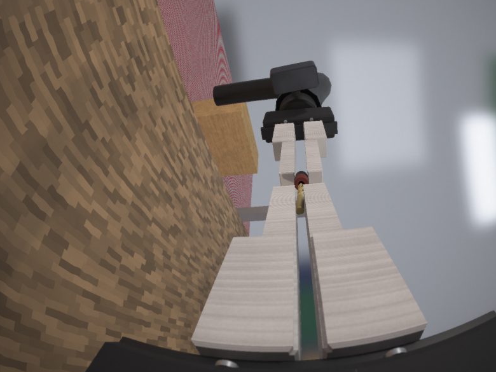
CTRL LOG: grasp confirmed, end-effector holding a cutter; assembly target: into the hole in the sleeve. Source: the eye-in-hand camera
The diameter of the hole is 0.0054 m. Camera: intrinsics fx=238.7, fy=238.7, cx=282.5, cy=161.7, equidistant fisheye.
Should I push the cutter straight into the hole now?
Yes. It's lined up and straight, so guide it straight in.
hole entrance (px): (301, 184)
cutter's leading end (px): (301, 186)
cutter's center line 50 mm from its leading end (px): (300, 206)
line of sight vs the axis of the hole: 13.6 deg
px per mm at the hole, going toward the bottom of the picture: 1.2
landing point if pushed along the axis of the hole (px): (301, 184)
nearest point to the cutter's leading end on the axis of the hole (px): (301, 186)
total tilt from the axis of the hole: 0.3 deg
